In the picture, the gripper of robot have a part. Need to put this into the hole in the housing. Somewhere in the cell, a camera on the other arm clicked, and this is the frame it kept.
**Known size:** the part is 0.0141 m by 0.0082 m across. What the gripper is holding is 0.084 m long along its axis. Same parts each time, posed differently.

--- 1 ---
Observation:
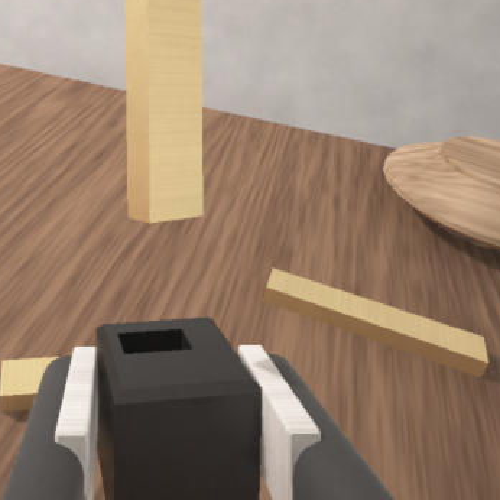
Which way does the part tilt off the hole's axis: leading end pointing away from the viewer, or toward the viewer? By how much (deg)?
toward, 5 deg

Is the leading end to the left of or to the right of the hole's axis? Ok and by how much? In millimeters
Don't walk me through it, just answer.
right, 1.9 mm
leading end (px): (165, 217)

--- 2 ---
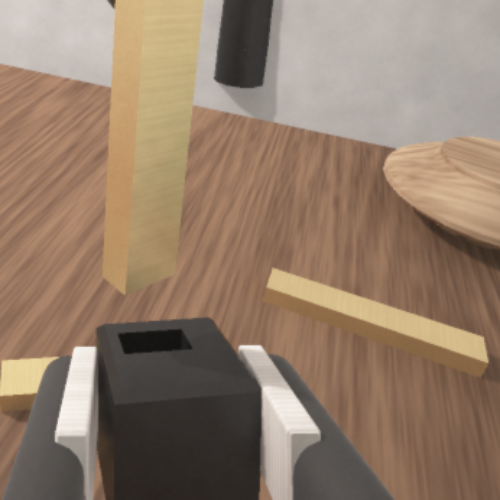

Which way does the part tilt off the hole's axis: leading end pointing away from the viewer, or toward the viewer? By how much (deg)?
away, 13 deg

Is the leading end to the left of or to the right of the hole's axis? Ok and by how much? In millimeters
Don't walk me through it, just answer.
left, 3.6 mm
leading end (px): (138, 275)

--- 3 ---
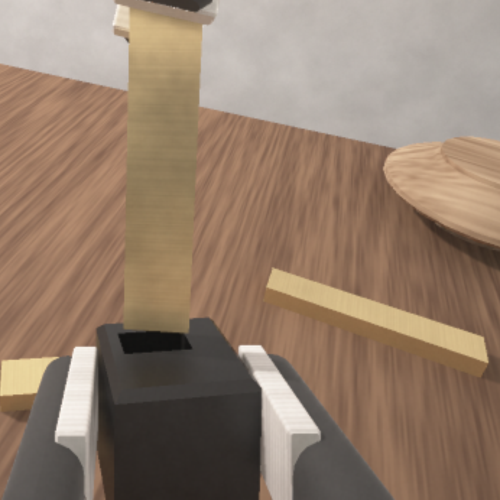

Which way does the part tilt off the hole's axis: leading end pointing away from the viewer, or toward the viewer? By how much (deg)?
away, 3 deg

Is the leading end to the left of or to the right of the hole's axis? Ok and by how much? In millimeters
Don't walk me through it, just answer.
right, 0.4 mm
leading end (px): (156, 321)

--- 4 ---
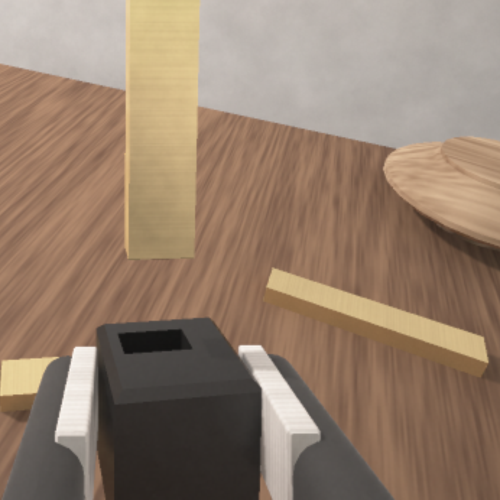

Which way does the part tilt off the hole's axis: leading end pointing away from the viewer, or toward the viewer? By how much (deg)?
0 deg

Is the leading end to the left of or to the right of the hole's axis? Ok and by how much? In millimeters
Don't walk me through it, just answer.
right, 0.6 mm
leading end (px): (158, 253)

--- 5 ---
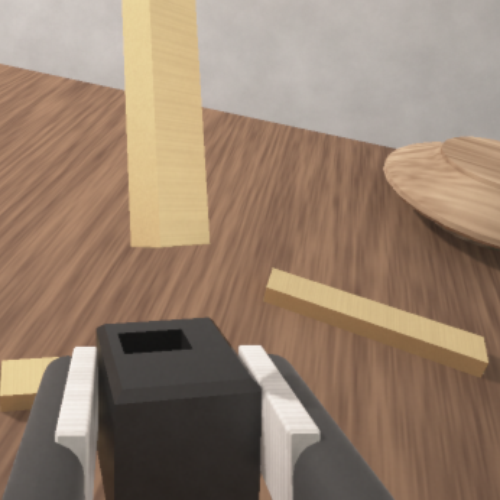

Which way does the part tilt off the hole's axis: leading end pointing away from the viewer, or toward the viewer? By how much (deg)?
toward, 16 deg

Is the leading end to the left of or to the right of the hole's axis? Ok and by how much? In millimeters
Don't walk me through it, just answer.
right, 3.2 mm
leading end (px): (171, 245)

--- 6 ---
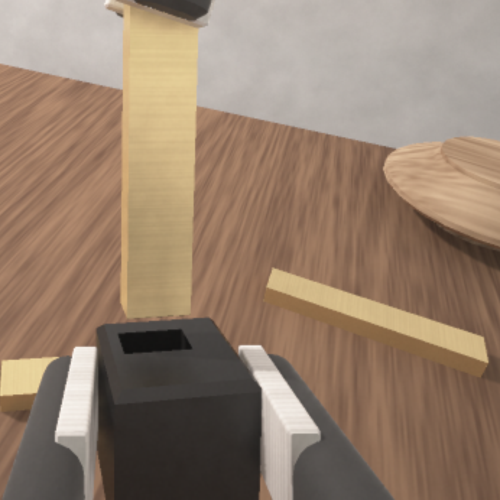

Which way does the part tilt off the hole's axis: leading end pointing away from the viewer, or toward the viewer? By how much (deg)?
0 deg

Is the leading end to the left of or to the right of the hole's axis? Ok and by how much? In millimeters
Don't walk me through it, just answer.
0.0 mm
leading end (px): (154, 309)

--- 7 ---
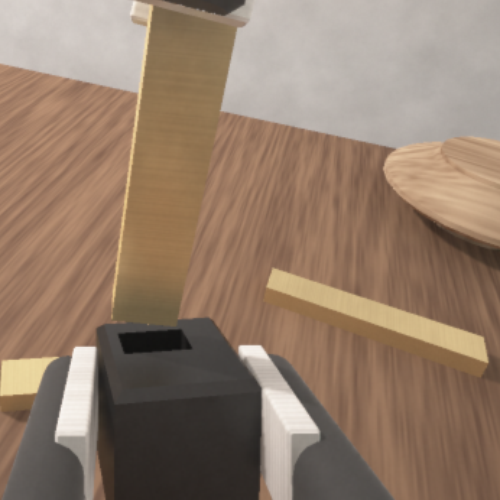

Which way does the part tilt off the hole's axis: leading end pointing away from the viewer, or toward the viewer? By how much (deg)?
away, 18 deg

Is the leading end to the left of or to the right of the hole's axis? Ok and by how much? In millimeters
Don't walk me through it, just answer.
left, 2.5 mm
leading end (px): (143, 310)

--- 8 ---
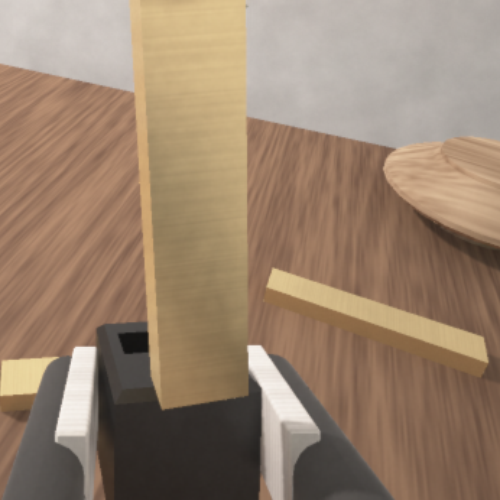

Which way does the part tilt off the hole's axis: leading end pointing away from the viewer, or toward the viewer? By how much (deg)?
away, 7 deg

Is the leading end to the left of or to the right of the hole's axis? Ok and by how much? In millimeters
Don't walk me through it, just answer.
right, 8.5 mm
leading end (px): (198, 386)
